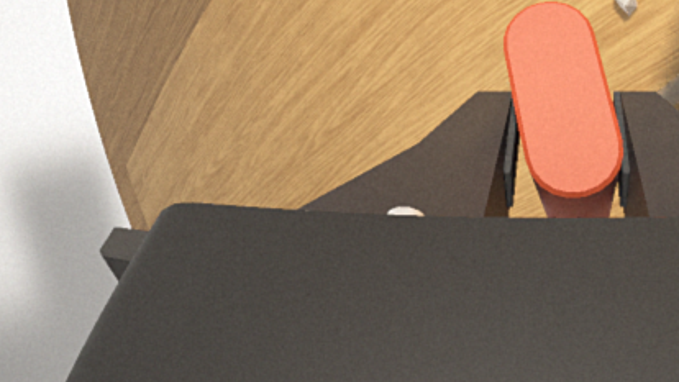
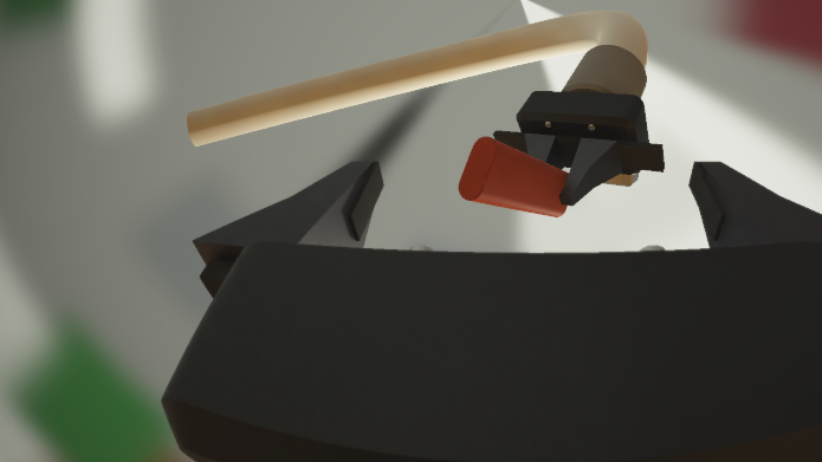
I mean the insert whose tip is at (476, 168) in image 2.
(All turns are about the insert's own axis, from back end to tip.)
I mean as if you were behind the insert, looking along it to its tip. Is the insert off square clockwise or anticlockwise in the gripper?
Anticlockwise
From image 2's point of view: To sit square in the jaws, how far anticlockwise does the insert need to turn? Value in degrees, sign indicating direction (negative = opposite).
+12
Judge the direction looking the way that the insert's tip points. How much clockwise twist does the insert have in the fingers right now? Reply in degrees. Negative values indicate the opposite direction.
-12
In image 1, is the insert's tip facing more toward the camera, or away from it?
Away
